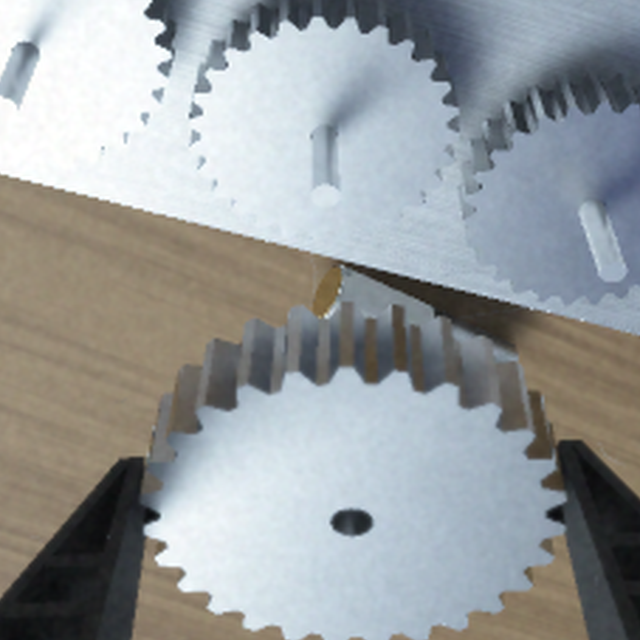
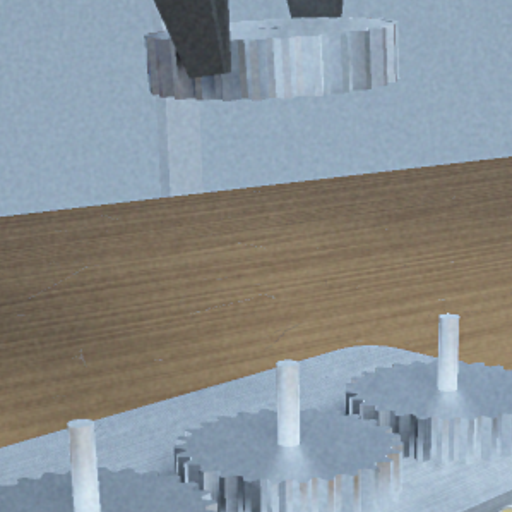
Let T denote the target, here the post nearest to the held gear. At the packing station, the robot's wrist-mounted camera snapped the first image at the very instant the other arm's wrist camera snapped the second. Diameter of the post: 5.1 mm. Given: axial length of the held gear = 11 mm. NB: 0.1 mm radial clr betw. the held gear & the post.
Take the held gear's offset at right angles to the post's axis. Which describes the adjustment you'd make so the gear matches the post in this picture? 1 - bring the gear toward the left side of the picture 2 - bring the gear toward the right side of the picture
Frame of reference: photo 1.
1

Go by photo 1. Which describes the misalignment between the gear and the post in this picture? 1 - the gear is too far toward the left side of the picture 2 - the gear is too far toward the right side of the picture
2

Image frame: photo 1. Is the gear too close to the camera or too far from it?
Too close

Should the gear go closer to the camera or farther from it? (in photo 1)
Farther

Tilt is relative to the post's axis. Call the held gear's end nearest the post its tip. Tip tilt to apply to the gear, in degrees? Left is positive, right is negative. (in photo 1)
+2.1°

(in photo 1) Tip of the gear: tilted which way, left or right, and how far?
2.1° to the right

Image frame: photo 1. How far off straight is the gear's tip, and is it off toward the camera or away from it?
1.9°, away from the camera
